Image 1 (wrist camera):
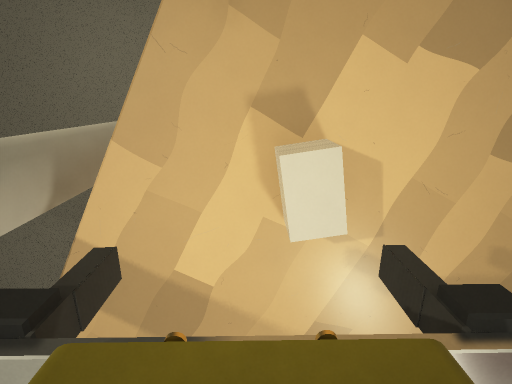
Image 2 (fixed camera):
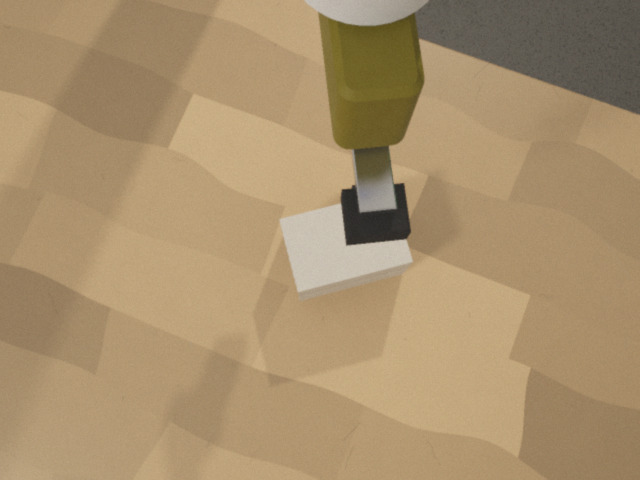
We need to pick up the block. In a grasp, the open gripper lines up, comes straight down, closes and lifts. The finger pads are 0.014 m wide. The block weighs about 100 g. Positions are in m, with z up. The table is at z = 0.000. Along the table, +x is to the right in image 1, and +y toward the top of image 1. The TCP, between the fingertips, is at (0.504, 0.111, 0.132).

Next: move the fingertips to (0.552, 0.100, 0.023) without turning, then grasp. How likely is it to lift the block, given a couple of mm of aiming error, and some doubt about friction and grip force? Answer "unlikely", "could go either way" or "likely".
likely

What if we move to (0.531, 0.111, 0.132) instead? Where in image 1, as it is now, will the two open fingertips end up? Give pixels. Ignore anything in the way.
(188, 262) and (447, 259)

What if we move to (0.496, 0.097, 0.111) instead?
(125, 265) and (342, 263)

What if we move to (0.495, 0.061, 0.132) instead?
(116, 362) and (347, 359)

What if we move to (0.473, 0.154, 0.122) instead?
(35, 150) and (305, 150)

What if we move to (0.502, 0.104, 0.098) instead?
(146, 241) and (347, 239)

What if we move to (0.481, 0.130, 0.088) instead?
(107, 186) and (306, 185)

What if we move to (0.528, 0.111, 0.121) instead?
(187, 248) and (424, 246)
